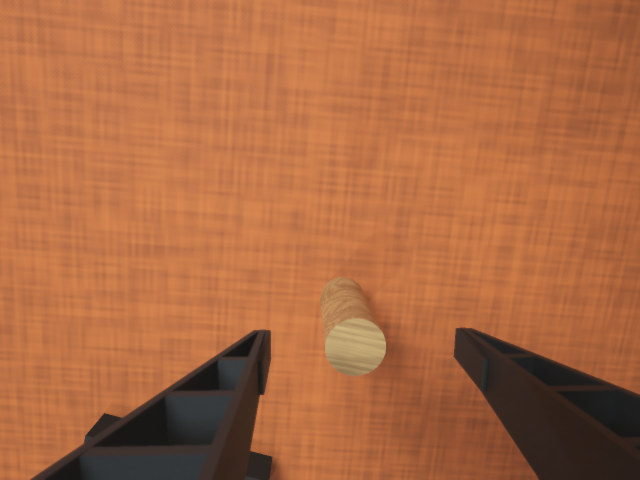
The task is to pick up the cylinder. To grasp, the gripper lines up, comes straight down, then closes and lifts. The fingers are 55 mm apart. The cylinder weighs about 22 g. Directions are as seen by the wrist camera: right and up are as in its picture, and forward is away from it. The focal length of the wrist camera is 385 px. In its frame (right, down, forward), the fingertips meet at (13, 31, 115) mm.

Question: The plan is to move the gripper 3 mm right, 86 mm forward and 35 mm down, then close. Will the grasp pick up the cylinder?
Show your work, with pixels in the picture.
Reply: Open fingertips: (298, 365) and (402, 364)
Their height above the table: 34 mm
Way in: clear.
Between the pads: nothing. They close 7 mm to the side of it.
Answer: No.

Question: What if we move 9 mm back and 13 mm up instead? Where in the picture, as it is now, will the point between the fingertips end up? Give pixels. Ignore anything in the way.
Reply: (367, 305)

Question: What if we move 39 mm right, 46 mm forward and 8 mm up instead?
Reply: (443, 293)

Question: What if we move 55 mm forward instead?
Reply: (349, 309)

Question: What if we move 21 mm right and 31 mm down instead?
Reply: (433, 447)

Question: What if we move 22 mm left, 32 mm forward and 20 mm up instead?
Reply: (295, 267)

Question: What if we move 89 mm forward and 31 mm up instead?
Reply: (345, 240)

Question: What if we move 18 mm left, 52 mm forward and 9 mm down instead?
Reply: (307, 332)

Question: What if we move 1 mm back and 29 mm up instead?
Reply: (362, 245)
